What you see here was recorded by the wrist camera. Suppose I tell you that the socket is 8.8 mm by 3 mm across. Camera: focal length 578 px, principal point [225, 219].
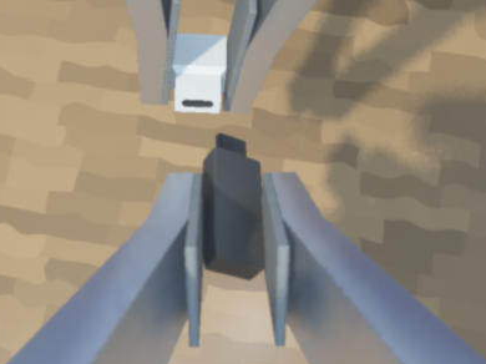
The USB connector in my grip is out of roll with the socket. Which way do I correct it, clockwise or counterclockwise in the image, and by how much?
Counterclockwise, by 24°.

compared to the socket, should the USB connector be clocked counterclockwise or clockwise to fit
counterclockwise

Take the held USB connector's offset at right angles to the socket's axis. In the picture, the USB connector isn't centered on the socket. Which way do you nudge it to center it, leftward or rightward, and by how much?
Leftward, 8.6 mm

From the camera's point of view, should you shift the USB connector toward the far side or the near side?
The far side

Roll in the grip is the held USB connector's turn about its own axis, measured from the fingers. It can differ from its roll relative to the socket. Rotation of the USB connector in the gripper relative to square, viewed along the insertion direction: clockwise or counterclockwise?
Clockwise

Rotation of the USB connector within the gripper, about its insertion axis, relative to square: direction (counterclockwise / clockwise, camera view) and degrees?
clockwise, 28°

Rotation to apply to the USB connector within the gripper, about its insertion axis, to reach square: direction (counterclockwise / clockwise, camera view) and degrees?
counterclockwise, 28°
